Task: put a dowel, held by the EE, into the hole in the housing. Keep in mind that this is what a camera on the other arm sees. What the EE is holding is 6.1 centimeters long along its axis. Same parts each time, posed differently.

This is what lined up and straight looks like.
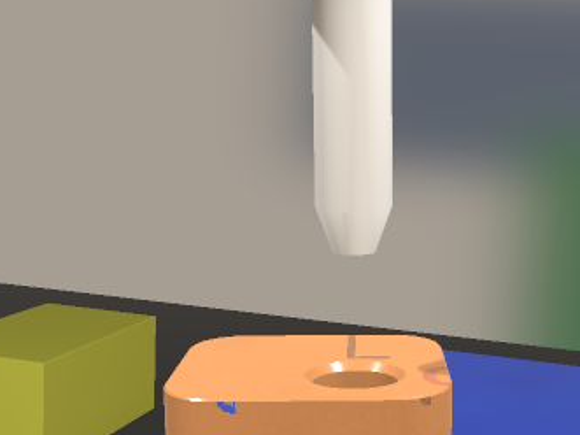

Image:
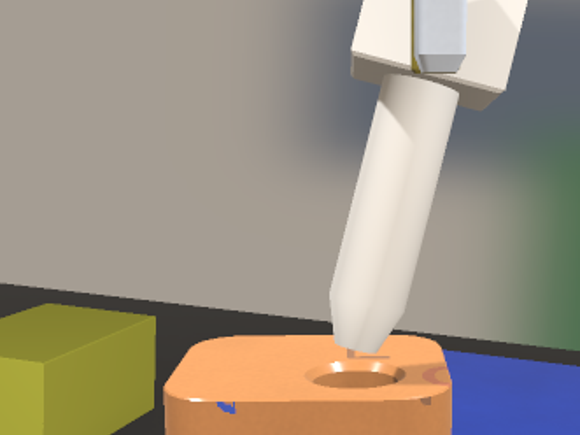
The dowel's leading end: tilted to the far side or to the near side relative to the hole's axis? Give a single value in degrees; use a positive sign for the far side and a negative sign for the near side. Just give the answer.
-8
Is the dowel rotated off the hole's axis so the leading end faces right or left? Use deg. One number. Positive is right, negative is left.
-15
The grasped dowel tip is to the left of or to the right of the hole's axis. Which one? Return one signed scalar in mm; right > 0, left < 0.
0
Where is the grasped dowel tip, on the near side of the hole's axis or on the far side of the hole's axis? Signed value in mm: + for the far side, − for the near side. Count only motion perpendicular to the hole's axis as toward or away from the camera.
-3
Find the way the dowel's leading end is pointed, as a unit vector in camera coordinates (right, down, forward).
[-0.24, 0.97, 0.01]

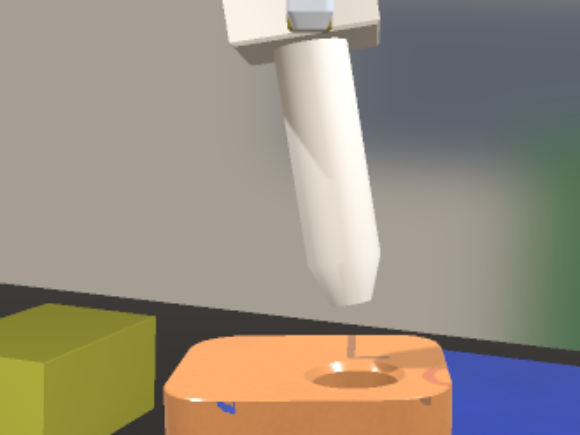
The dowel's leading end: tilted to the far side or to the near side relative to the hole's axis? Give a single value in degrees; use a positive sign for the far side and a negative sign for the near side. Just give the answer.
-6
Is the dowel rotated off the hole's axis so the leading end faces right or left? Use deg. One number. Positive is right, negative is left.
9
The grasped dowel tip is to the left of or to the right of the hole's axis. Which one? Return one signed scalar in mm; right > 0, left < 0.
0
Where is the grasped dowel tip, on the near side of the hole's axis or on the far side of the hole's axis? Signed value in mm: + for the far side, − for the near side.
5
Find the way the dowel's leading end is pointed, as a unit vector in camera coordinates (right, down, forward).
[0.16, 0.99, 0.05]

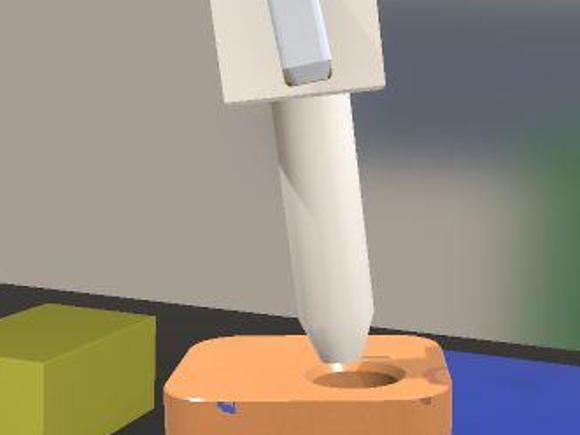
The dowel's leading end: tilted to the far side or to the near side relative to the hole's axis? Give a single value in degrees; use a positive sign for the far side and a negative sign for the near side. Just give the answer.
3
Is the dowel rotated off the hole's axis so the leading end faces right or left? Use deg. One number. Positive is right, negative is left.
6
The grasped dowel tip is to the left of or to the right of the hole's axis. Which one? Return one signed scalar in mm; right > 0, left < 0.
-2
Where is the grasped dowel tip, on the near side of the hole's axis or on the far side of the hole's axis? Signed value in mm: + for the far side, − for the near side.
1
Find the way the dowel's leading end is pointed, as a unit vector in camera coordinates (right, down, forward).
[0.11, 0.97, 0.20]

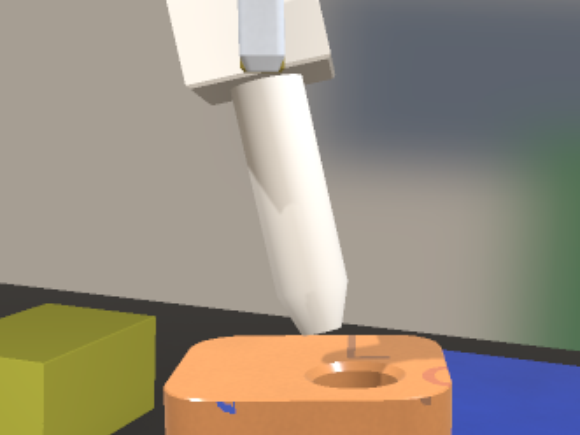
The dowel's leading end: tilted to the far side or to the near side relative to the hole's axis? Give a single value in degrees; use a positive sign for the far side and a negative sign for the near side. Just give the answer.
-8
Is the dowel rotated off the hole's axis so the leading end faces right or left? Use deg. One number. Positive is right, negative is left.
12
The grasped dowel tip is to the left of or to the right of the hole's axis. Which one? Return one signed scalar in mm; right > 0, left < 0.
-5
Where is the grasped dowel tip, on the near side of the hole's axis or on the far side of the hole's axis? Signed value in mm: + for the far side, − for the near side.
7
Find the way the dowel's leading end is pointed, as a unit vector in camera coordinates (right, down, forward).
[0.22, 0.98, 0.03]

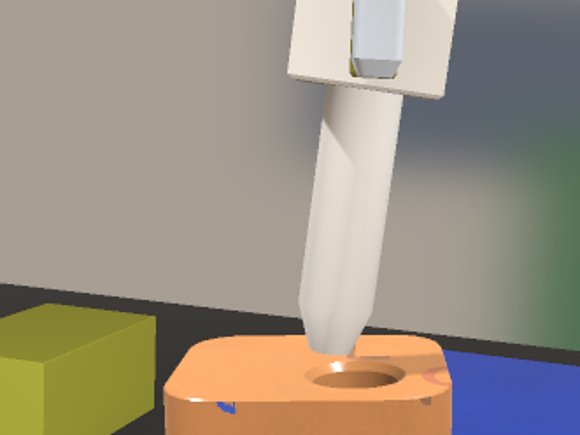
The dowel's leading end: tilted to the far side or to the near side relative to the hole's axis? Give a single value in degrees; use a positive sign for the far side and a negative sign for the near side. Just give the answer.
0
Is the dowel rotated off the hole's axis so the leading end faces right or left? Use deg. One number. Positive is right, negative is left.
-8
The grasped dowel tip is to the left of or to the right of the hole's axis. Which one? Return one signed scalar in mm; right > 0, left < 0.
-4
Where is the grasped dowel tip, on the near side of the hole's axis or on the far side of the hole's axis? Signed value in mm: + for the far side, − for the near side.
3
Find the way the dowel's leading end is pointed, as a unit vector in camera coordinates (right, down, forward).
[-0.14, 0.98, 0.14]

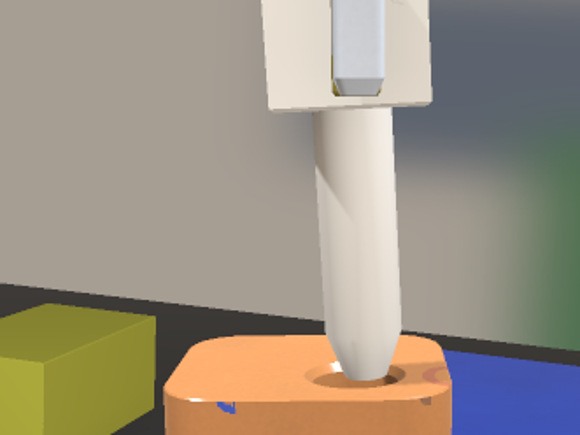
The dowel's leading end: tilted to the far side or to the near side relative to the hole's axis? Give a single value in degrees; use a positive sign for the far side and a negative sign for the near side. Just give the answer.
1
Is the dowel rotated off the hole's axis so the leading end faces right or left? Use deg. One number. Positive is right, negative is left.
3
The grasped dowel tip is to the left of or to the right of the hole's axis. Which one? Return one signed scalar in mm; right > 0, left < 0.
1
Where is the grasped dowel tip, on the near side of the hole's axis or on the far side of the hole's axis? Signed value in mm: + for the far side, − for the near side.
-1
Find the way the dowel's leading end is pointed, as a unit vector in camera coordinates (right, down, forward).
[0.05, 0.98, 0.18]
